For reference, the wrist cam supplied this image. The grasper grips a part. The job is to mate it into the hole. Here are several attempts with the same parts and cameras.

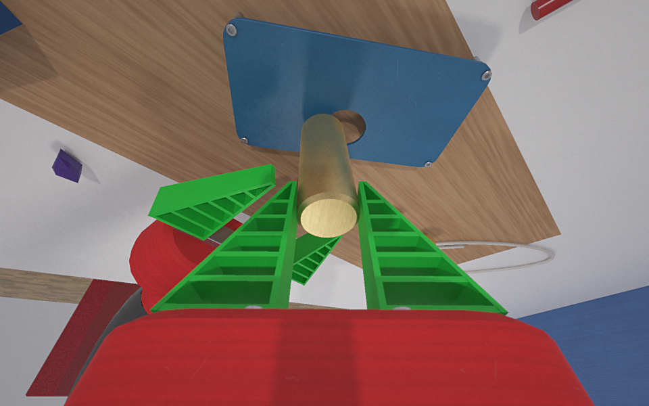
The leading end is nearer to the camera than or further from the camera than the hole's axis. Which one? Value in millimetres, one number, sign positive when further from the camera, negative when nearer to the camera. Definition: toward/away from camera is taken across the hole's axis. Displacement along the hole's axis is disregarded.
-3.3
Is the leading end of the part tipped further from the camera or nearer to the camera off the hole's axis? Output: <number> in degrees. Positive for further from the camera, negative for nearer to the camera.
9
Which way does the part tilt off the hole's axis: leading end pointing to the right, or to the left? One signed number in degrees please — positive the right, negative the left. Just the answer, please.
-3
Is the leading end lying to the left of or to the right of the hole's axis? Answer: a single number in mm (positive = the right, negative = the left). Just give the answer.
-15.4
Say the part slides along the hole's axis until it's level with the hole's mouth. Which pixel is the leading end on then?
[322, 125]
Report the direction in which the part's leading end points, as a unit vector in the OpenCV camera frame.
[-0.04, -0.68, 0.73]
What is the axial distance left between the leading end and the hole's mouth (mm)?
8.3 mm

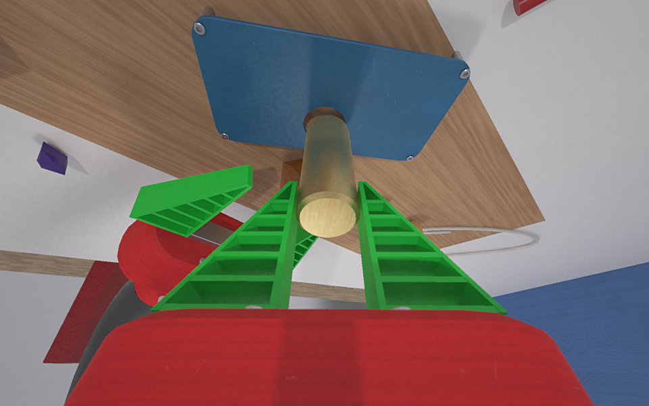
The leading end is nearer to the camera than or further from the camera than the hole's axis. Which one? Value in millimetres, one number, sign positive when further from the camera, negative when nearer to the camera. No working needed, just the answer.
-0.1
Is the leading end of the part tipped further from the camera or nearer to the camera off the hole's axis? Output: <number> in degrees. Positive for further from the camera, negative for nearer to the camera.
16
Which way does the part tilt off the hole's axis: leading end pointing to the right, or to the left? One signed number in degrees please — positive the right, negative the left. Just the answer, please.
0
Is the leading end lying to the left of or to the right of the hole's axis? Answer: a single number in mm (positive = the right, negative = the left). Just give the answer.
2.4
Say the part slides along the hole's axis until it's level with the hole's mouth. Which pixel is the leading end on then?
[327, 124]
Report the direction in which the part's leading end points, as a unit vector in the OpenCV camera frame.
[0.01, -0.67, 0.74]
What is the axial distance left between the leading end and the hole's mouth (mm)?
9.7 mm

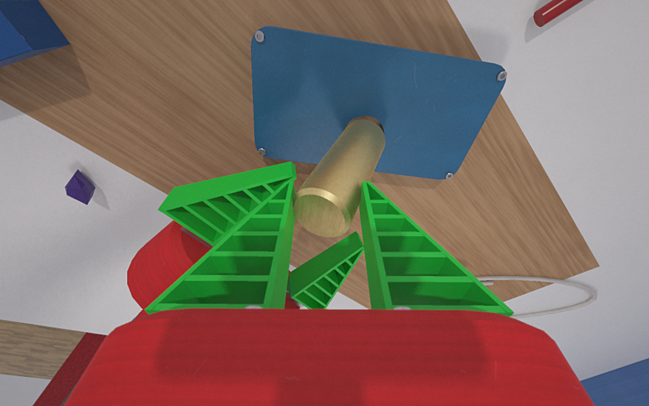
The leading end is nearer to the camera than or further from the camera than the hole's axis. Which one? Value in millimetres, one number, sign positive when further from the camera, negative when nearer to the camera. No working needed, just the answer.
-2.3
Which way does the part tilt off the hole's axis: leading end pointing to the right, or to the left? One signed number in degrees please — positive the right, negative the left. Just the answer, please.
20
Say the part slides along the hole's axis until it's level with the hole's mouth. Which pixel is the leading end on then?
[362, 133]
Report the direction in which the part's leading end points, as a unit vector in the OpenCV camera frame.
[0.37, -0.61, 0.70]
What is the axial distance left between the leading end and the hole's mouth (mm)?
9.2 mm

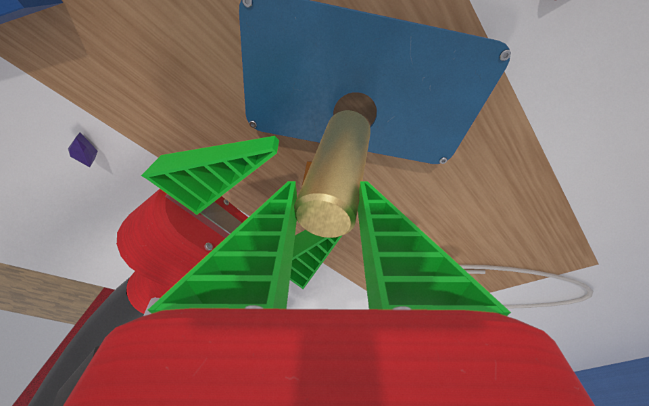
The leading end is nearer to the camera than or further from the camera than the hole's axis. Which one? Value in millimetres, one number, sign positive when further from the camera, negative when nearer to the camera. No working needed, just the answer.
5.1
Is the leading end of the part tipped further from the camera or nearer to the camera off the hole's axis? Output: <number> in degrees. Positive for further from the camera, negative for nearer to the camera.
-2
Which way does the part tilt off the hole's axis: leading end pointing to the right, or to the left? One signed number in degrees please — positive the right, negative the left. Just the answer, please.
7
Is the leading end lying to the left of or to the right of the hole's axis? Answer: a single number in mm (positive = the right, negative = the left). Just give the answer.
-3.8
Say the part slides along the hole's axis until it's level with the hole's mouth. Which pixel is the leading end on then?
[349, 121]
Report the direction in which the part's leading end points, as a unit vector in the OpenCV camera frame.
[0.21, -0.70, 0.68]
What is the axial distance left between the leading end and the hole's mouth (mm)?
12.2 mm

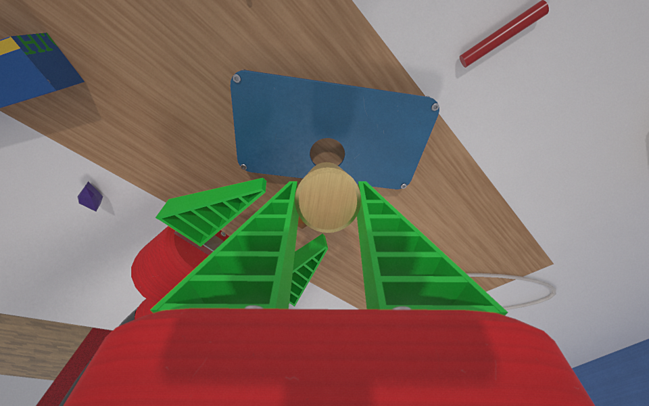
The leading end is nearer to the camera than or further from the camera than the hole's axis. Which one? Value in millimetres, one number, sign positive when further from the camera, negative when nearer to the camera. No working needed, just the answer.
3.7
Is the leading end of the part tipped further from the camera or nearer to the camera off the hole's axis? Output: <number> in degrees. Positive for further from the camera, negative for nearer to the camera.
27
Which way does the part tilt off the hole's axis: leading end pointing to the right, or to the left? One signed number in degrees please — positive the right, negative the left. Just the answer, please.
-1
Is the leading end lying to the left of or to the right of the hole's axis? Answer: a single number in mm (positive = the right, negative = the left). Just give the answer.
-0.5
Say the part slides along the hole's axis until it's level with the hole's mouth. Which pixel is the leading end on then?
[326, 158]
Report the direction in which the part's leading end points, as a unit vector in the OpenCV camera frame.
[0.00, -0.19, 0.98]
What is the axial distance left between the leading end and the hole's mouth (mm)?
35.7 mm

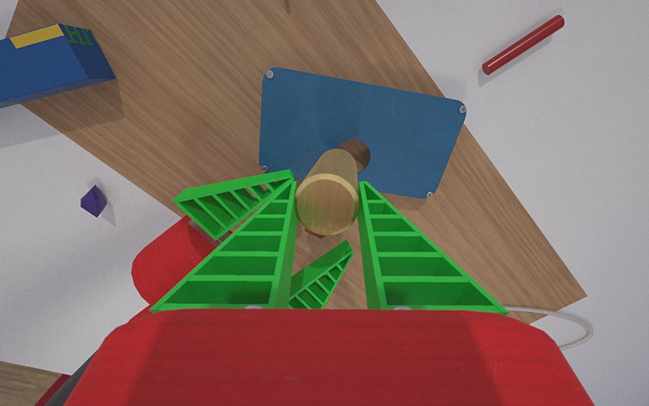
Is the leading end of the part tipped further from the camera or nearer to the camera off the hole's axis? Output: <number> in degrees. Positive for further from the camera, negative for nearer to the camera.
8
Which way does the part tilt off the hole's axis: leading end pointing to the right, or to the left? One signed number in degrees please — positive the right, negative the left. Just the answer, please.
4
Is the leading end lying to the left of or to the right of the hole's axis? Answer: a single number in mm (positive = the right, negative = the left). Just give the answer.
-13.4
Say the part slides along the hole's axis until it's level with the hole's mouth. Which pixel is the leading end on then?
[335, 157]
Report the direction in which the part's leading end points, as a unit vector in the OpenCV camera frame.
[0.11, -0.34, 0.93]
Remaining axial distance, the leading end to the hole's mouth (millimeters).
Unclear from this far: about 17 to 39 mm. A closer look would help.
